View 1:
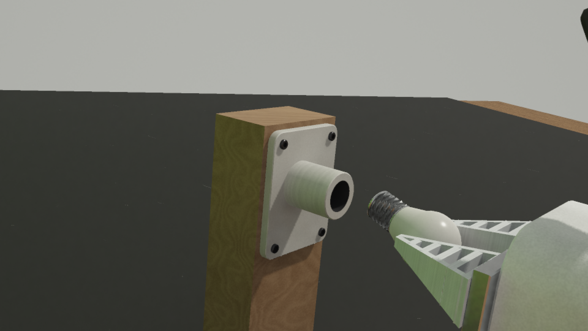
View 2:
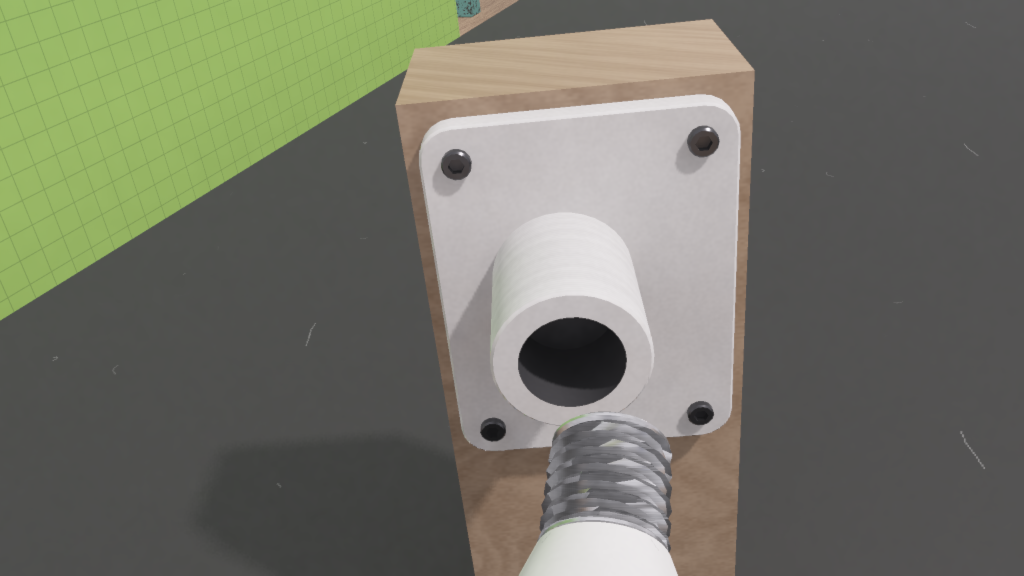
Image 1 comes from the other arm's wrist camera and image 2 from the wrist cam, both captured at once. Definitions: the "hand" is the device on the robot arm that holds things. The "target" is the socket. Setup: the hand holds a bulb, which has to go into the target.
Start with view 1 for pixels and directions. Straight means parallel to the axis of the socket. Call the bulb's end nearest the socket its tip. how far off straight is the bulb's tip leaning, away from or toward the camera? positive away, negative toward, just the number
+4°
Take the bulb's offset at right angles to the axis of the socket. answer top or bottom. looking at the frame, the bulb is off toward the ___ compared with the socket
top
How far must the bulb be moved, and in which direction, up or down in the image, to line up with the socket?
1.8 mm down
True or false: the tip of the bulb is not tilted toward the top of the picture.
False
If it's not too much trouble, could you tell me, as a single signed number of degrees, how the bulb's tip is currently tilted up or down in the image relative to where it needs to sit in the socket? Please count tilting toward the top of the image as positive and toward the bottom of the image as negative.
+17°
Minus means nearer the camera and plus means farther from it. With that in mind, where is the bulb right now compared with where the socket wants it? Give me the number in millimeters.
+2.9 mm
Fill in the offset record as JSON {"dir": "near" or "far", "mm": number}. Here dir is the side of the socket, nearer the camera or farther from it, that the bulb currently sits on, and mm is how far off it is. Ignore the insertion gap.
{"dir": "far", "mm": 2.9}
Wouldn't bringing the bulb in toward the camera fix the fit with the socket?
Yes
